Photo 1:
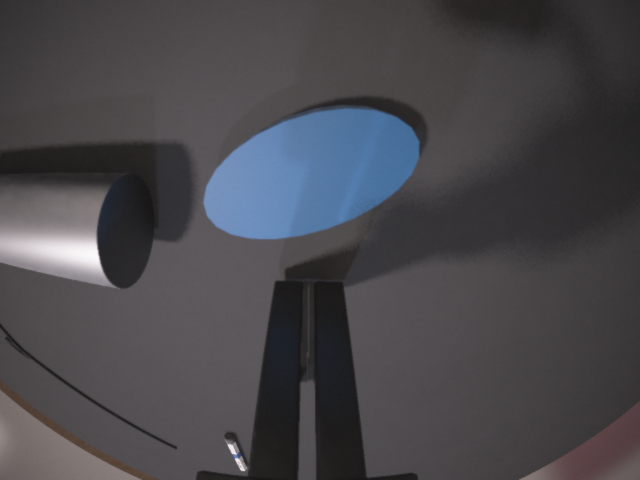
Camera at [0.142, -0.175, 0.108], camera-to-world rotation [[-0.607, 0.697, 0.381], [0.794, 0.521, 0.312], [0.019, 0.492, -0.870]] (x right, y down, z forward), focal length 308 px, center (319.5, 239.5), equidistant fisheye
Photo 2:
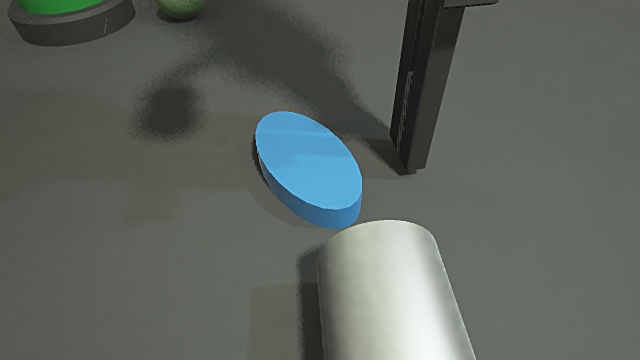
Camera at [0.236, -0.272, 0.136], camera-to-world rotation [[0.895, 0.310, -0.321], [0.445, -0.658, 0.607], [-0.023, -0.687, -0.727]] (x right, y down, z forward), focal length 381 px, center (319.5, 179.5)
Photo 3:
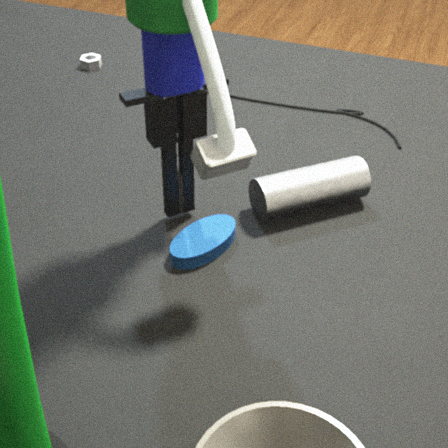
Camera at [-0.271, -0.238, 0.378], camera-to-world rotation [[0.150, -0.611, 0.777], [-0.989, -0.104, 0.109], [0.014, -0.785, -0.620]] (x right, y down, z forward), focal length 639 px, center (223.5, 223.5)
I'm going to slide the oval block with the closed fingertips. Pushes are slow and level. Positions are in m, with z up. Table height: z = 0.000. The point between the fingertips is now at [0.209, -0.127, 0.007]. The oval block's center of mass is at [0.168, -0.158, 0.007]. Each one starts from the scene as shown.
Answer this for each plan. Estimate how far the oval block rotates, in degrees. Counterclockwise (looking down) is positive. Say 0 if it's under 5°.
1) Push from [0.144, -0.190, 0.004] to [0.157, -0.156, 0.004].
-27
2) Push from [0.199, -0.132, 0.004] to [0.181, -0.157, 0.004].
-19
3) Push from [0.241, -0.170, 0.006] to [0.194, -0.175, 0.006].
-9
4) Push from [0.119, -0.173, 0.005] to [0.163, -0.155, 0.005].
-10
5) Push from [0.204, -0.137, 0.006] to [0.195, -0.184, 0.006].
-32
